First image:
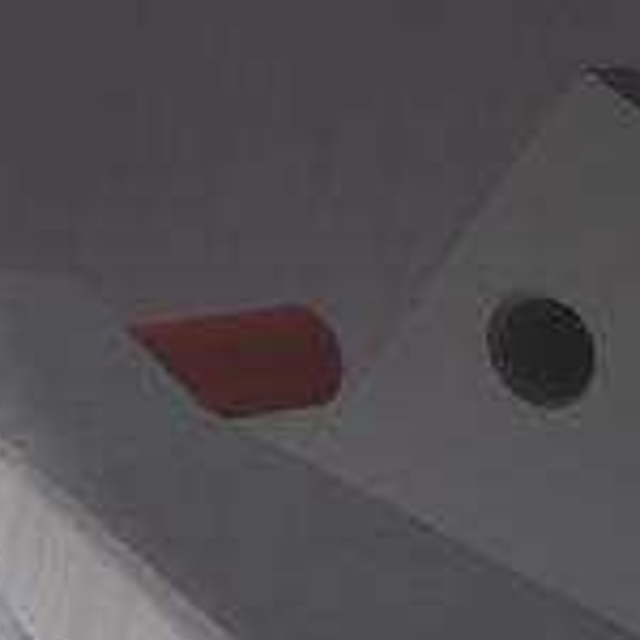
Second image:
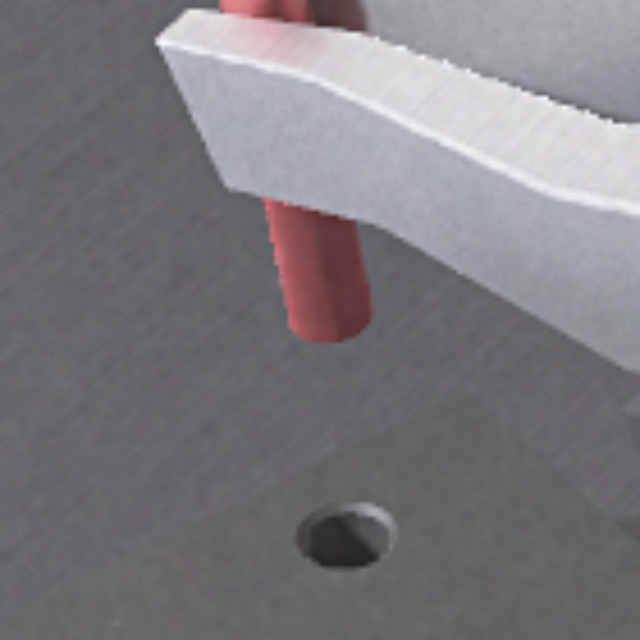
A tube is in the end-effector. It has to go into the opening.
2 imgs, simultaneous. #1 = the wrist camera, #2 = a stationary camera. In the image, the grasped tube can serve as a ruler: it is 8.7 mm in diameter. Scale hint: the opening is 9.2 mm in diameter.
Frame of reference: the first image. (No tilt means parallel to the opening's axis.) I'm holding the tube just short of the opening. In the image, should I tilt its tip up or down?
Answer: Down
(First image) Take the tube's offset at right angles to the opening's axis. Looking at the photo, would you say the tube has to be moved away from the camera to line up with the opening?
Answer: Yes
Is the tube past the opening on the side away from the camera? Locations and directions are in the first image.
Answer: No
